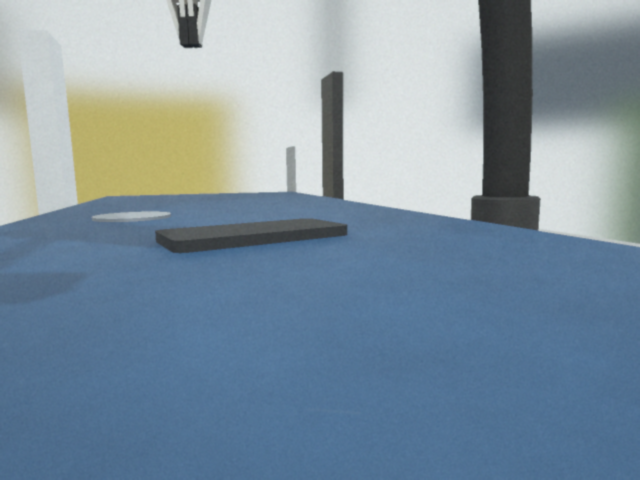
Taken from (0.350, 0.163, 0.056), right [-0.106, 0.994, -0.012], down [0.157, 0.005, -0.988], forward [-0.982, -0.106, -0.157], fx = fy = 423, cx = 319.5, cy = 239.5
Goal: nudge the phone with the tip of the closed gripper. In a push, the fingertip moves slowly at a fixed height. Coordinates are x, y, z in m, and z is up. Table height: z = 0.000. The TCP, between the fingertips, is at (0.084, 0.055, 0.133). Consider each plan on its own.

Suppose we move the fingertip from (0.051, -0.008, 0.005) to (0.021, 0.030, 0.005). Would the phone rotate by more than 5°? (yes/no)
no

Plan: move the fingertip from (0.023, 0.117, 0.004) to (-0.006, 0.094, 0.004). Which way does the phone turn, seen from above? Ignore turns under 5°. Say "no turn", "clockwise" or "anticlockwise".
anticlockwise

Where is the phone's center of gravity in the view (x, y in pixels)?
(254, 232)

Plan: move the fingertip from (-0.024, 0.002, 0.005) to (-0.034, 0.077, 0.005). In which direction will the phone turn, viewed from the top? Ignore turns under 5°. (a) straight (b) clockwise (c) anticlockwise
b

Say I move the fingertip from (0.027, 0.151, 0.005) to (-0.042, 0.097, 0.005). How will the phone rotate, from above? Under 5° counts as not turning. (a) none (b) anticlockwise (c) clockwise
b

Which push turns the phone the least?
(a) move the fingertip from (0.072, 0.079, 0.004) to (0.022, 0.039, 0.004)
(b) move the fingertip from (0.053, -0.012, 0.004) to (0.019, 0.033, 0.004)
(b)

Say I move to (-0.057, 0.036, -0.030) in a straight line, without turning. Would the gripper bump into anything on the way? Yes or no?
Yes

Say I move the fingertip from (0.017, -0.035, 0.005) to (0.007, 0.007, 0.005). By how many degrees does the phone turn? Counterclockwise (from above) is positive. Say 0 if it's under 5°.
0

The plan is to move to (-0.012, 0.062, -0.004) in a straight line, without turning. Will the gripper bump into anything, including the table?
Yes

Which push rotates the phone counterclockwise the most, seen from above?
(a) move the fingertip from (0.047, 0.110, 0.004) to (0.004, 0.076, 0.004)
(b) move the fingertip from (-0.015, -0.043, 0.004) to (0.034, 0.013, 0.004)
(b)

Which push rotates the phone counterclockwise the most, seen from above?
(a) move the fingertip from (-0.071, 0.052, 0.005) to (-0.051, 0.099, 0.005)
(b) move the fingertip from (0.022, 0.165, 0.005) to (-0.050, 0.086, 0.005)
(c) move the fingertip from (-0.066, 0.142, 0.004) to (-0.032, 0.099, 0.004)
(b)

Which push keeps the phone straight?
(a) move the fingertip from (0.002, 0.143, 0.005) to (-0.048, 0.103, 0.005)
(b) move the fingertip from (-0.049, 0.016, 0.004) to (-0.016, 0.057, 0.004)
(b)
